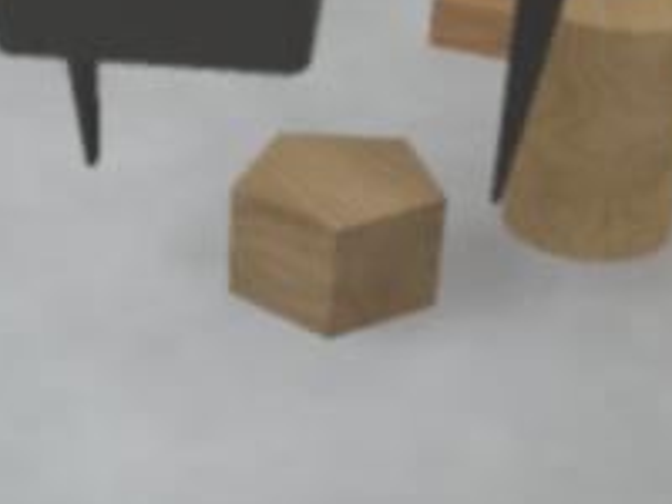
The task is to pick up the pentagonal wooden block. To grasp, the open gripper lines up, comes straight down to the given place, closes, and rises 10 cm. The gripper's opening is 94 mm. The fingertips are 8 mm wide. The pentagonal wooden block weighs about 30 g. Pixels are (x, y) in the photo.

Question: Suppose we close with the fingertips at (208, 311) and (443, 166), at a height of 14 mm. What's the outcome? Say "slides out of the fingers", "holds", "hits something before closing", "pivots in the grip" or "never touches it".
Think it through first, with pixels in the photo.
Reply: Way in: clear.
The fingers overlap it by 16 mm from their tips.
Width at the pads: 47 mm
Once gripped, the pads press on it head-on.
Weight: about 30 g
Center of mass: (335, 229), 2 mm horizontally from the middle of where it's gripped
The pads can hold that.
Answer: holds
